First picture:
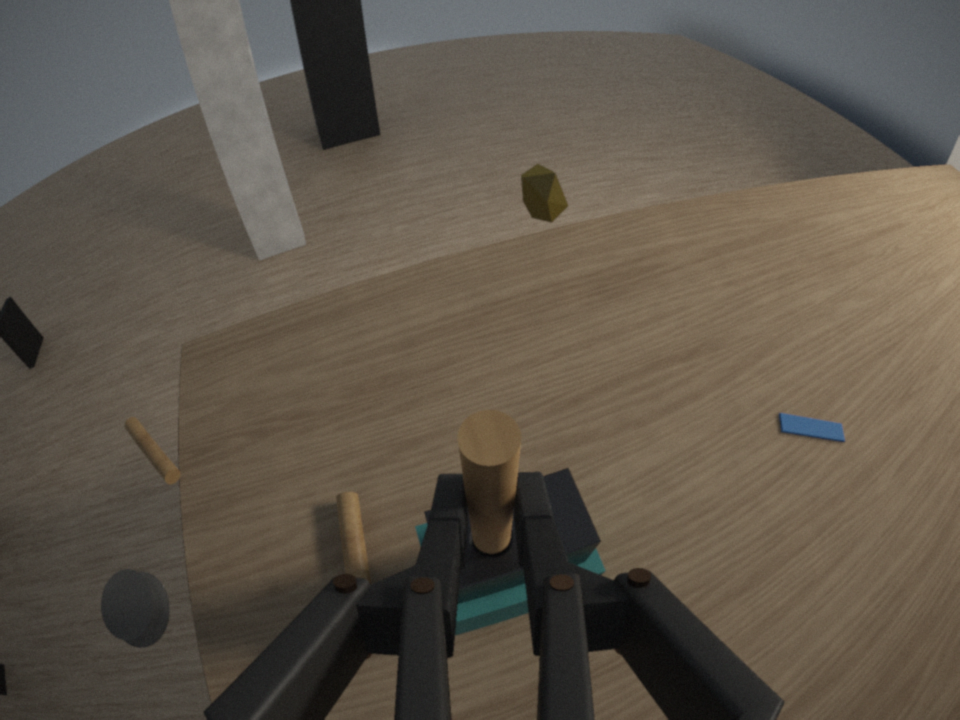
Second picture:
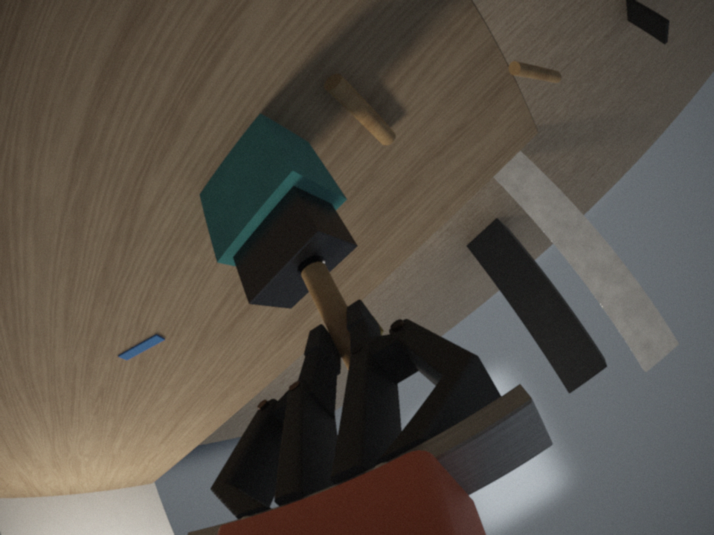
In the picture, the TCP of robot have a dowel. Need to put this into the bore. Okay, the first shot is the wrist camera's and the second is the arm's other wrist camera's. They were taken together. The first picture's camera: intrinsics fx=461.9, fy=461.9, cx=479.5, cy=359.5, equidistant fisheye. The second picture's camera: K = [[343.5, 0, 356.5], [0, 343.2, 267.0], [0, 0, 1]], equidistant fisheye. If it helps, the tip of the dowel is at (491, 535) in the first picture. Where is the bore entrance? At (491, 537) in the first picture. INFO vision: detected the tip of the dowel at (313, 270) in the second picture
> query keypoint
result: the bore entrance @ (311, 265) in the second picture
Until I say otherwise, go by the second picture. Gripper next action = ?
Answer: It's lined up and straight, so guide it straight in.
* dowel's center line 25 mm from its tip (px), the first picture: (490, 513)
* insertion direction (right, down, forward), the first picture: [0.03, 0.62, 0.79]
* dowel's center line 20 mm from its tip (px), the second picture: (329, 301)
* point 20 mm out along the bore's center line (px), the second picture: (326, 296)
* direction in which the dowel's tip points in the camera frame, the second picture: [-0.45, -0.76, 0.47]
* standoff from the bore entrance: 3.4 mm
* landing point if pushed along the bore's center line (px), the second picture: (311, 265)
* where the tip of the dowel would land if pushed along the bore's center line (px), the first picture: (491, 537)
